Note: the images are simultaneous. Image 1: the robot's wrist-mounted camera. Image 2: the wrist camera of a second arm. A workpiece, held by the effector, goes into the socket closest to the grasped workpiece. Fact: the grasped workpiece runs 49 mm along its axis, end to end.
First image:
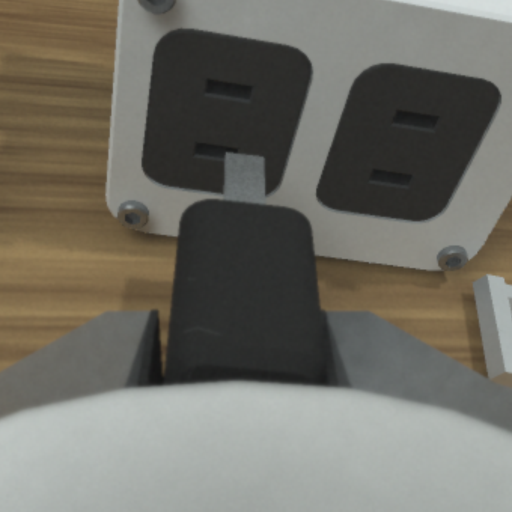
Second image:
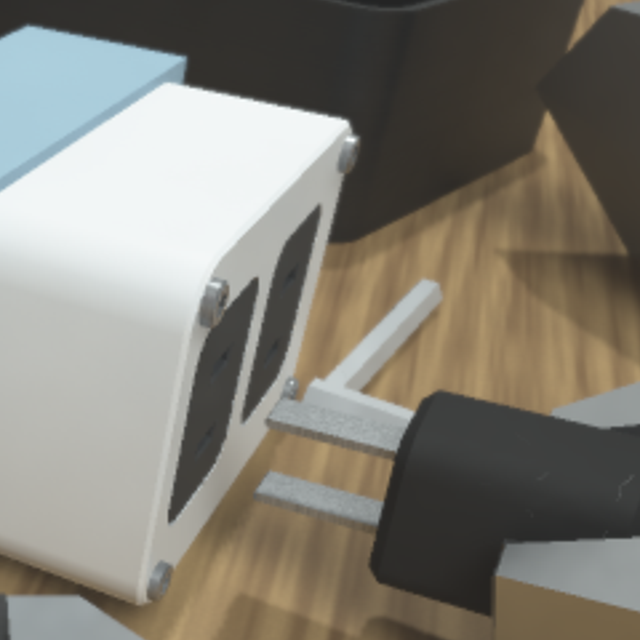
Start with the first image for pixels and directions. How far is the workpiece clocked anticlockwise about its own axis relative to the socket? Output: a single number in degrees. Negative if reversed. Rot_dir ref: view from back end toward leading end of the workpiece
3
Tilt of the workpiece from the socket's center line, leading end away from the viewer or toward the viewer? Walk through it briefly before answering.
If it were straight, the workpiece would be seen about 39° from end-on
It's seen about 36° from end-on
Its back end leans 39 - 36 = 3° toward the viewer, so its leading end points away from the viewer
Answer: Away
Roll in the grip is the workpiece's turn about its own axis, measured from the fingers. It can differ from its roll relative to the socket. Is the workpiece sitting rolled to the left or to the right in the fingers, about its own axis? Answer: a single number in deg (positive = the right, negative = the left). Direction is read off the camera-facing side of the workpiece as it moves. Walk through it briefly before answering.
Across its leading end, its midline runs from (220, 186) to (257, 190)
Square in the fingers, that would run from (220, 188) to (257, 188)
So it's rolled about 8° to the right
Answer: 8
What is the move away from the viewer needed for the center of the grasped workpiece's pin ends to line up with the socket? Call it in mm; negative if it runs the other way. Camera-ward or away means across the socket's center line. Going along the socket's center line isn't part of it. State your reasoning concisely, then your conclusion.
The first image: leading end at (239, 188), socket at (222, 123)
The second image: leading end at (265, 449), socket at (213, 403)
Let g be the gap along the axis, d the offset away from the first image's camera, and s the offset to the right in the first image
s ≈ 2.9 mm
In the first image it looks 10.8 mm out along the axis: 0.57 g + 0.82 d - 0.02 s = 10.8
In the second image it looks 9.2 mm out along the axis: 0.98 g + 0.13 d + 0.16 s = 9.2
Solving: g = 7.9 mm, d = 7.8 mm
Answer: -7.8
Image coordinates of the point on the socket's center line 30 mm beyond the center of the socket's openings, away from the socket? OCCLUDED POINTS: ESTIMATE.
(220, 245)
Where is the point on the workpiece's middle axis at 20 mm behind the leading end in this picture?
(238, 266)
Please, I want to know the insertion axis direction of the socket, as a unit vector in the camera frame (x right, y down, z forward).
[0.00, -0.74, 0.68]
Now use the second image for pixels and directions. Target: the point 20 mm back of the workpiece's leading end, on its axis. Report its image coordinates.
(405, 486)
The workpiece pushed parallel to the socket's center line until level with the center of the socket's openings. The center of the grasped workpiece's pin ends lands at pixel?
(214, 432)
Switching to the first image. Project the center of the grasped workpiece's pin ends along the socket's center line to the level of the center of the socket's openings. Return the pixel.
(238, 159)
